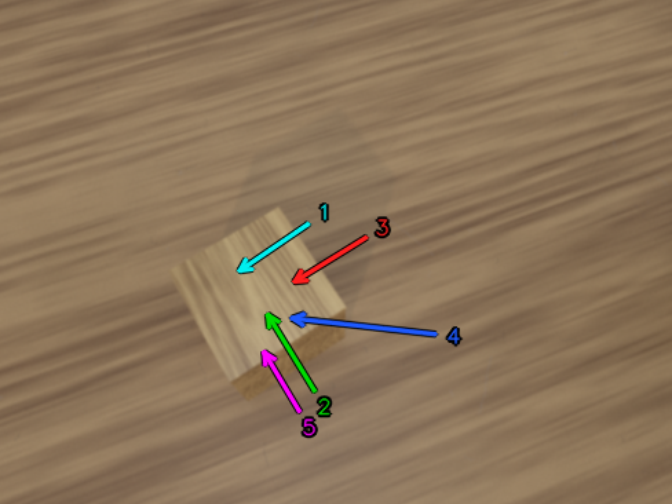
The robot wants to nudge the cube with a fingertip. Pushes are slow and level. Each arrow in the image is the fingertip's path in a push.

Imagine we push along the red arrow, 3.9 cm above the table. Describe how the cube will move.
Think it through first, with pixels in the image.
The push goes from (366, 237) to (294, 281).
In the image, it goes mostly left.
The center of mass is at (262, 306). Projected to the push's height, it's at (260, 301).
The push's line passes through the center of mass.
Pushing left, through the center of mass, slides it with almost no turn.
Answer: It slides along with almost no turn.
